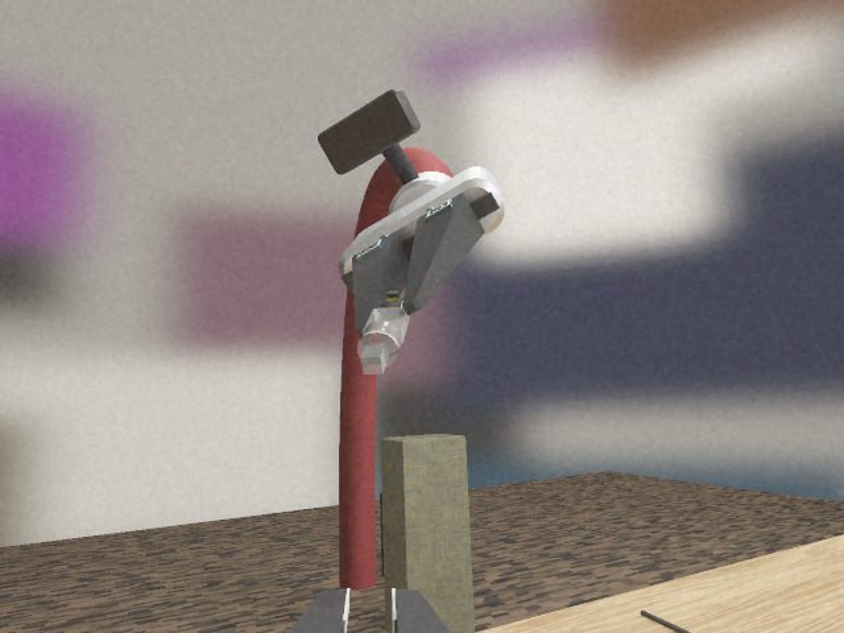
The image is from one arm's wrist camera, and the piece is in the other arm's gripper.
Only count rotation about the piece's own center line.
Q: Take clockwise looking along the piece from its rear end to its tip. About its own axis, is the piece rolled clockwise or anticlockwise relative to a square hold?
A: anticlockwise

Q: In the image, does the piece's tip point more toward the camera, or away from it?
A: toward

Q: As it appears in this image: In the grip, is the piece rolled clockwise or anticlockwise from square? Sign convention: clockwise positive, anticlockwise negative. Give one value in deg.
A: 25

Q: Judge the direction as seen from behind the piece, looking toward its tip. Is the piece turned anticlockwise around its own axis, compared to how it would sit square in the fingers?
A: yes

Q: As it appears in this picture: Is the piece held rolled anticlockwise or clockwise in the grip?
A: clockwise
